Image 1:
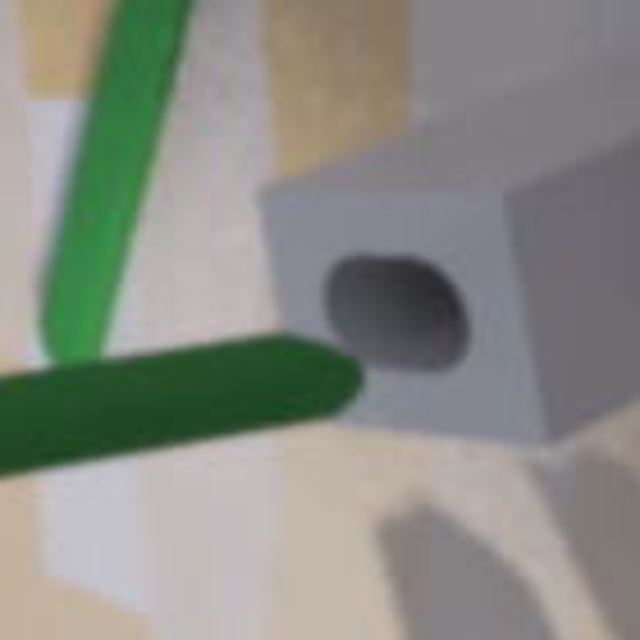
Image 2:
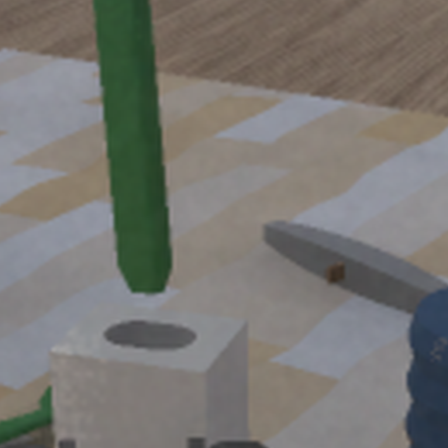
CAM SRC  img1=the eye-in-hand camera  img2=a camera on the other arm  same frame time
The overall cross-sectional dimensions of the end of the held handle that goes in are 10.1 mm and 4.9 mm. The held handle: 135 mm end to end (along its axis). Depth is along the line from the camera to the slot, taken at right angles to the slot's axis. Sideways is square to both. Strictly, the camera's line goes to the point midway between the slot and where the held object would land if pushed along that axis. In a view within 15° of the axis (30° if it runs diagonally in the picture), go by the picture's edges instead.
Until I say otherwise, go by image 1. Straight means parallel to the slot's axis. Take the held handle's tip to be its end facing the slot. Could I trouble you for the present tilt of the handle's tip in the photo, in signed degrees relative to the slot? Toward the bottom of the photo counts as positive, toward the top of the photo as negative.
+11°
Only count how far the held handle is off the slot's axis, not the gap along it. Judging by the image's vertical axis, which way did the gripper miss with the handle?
Down
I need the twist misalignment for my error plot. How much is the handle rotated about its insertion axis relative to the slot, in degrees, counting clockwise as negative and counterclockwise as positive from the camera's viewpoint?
-21°
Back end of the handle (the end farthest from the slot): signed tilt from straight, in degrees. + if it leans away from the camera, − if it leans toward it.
3°
